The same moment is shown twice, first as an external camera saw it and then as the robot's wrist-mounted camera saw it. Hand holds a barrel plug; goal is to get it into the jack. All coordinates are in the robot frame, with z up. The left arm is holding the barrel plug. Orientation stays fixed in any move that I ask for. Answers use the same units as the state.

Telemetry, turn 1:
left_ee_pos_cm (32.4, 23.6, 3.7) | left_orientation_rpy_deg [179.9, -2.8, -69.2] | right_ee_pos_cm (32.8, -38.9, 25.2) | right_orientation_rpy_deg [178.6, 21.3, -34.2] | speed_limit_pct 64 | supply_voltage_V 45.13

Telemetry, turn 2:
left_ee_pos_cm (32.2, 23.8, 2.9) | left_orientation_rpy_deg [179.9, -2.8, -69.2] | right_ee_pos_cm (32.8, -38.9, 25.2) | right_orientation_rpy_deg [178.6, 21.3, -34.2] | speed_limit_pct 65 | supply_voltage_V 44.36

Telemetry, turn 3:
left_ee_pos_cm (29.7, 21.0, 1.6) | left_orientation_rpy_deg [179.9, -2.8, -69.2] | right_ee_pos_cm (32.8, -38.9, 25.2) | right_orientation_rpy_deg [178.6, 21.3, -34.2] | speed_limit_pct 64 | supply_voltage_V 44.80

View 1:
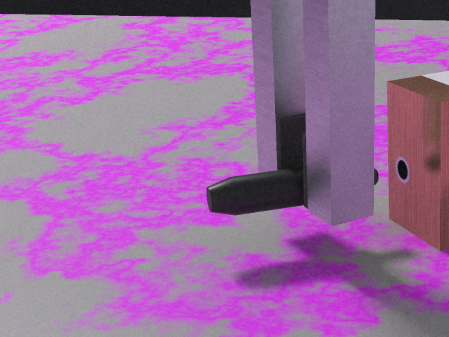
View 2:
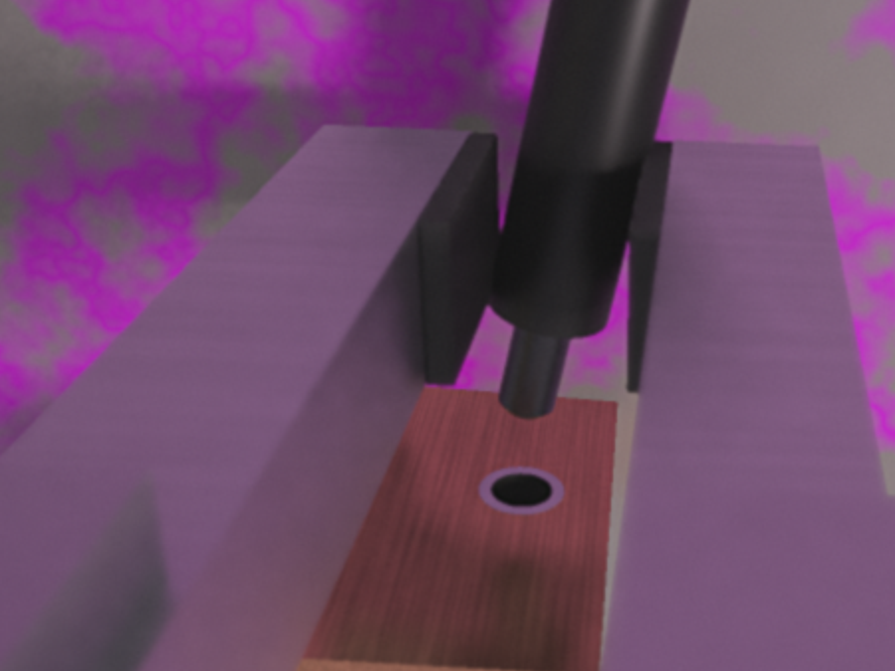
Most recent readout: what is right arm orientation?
[178.6, 21.3, -34.2]
